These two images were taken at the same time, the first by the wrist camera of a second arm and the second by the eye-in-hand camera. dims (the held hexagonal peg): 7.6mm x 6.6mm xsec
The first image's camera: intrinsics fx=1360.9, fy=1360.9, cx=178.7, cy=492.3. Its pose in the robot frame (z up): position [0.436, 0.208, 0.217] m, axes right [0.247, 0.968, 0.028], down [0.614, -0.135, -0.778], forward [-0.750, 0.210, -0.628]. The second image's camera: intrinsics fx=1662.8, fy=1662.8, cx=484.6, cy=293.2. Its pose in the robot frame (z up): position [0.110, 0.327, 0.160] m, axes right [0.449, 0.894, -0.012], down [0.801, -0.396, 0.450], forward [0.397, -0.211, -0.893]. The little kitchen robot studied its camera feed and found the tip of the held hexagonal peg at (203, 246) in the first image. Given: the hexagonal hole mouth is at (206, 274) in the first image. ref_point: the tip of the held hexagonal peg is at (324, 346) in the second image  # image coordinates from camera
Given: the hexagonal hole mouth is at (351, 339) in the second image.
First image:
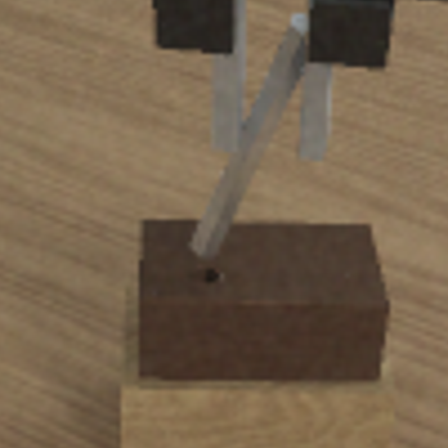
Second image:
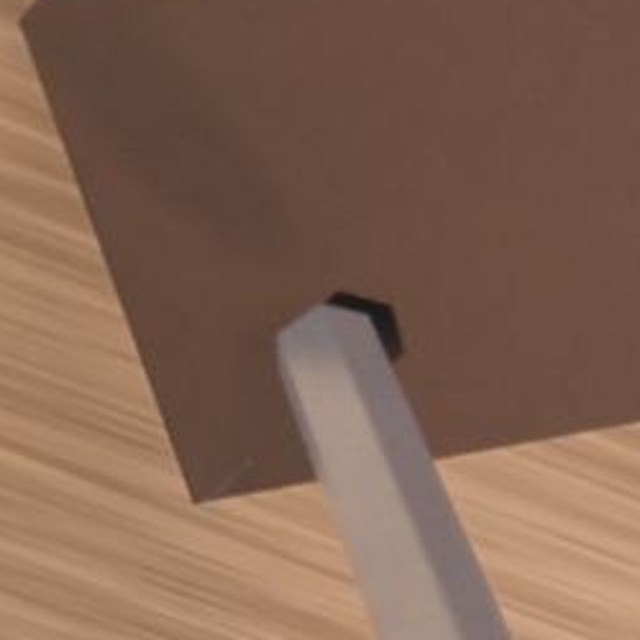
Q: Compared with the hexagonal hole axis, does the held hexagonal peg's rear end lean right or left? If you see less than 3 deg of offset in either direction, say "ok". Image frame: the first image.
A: Right

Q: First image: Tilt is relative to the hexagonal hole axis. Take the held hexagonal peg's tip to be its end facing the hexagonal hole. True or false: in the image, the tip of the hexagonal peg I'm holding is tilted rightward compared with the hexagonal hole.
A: False

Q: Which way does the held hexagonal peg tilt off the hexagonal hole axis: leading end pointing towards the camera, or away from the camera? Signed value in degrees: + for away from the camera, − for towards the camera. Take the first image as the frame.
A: 14

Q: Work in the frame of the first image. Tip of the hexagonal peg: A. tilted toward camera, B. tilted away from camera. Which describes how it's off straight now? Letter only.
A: B

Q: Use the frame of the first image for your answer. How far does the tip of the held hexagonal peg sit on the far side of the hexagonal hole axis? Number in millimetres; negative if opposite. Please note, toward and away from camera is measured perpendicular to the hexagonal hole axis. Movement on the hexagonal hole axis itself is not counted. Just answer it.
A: 2.8

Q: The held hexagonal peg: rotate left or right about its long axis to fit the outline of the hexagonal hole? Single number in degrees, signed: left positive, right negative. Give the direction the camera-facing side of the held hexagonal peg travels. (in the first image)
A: -11

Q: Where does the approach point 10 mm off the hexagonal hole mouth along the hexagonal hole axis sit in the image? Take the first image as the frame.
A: (207, 237)

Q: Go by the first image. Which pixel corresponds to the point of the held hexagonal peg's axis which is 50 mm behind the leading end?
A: (279, 83)

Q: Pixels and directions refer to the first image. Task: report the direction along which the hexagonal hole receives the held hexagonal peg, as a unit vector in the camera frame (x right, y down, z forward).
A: [-0.03, 0.78, 0.63]

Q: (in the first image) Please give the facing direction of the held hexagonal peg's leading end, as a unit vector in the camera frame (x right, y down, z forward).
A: [-0.31, 0.56, 0.77]

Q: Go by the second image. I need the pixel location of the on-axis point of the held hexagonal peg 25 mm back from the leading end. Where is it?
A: (427, 601)

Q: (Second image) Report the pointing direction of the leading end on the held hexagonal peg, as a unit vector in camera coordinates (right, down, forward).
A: [-0.32, -0.58, 0.75]

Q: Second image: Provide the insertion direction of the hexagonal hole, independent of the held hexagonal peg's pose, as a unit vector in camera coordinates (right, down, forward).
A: [0.01, -0.45, 0.89]

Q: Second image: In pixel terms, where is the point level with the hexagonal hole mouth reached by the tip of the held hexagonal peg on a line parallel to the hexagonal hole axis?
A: (332, 307)

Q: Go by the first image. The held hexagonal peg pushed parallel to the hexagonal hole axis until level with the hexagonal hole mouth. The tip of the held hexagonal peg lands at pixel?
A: (202, 268)

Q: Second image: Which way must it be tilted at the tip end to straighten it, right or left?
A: right

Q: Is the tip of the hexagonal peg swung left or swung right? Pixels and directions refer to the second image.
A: It's swung left.
